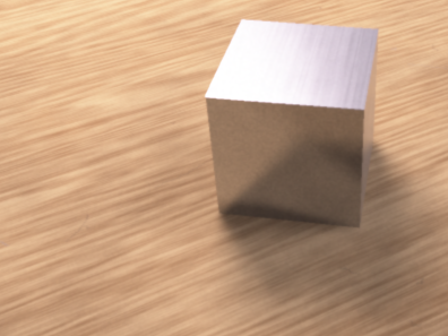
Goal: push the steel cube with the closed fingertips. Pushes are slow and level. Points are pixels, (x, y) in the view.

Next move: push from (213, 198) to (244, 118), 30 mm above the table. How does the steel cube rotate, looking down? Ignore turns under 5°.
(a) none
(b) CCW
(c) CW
c
